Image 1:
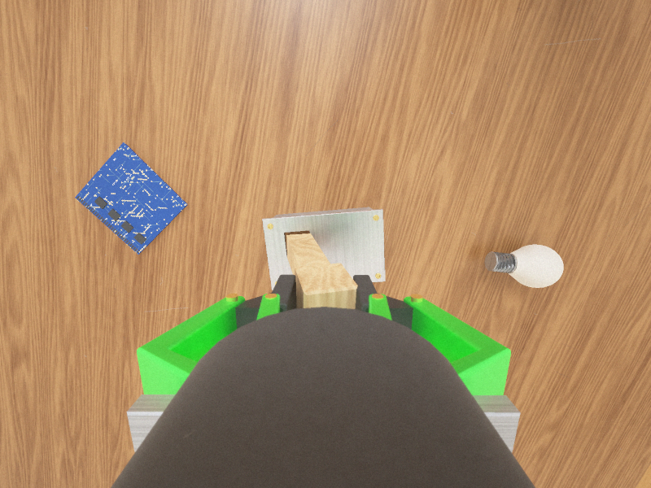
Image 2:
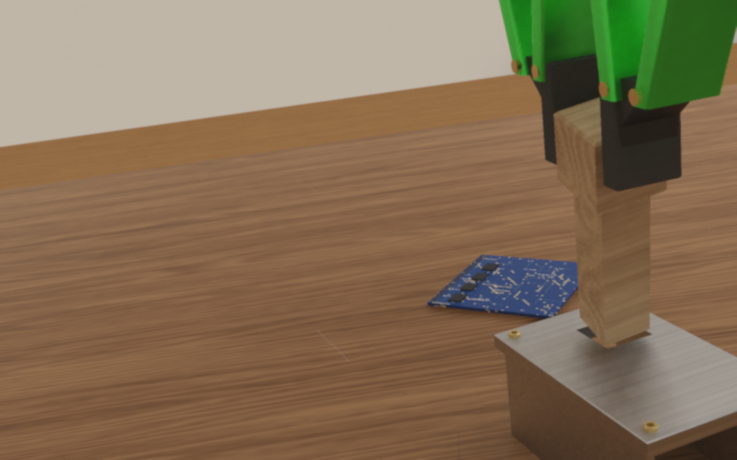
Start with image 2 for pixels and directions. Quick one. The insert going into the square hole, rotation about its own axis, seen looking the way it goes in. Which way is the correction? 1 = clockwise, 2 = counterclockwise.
2

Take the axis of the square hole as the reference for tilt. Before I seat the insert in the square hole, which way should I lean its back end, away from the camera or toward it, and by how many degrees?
Away from the camera, by 17 degrees.

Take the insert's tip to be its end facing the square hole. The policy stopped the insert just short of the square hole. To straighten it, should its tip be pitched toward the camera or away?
Its tip should be pitched toward the camera.

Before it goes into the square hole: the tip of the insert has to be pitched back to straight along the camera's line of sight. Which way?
Toward the lens
